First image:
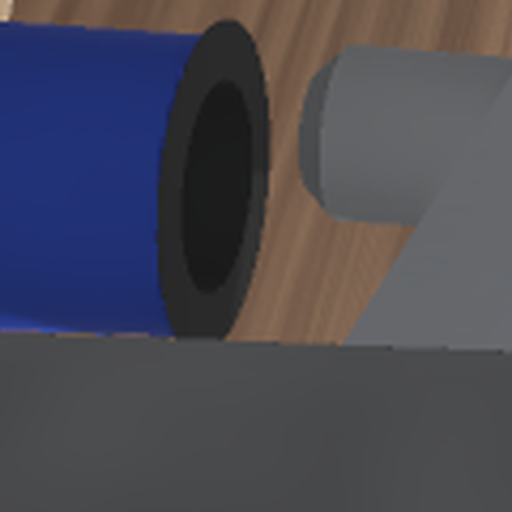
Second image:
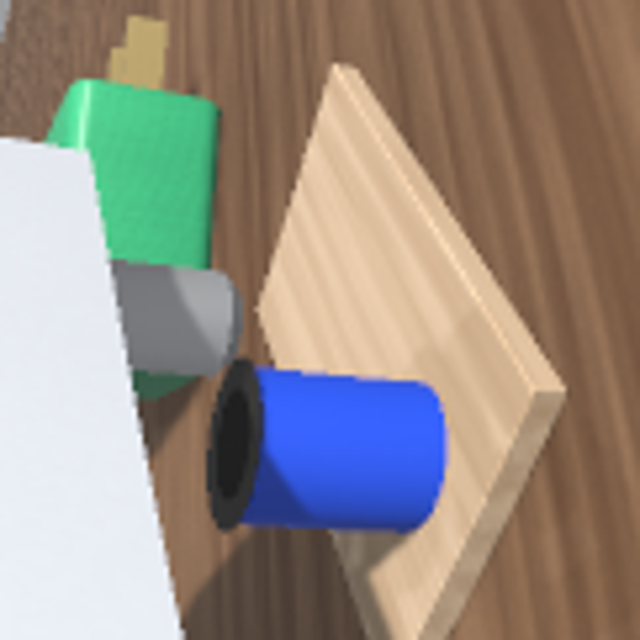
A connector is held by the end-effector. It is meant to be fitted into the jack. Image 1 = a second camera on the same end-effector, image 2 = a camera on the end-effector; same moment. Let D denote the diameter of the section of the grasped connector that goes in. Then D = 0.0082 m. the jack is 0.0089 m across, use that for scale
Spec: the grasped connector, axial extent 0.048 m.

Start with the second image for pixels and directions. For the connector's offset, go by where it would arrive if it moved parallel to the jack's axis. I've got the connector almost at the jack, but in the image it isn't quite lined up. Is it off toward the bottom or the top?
top
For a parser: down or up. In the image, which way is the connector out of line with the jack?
up
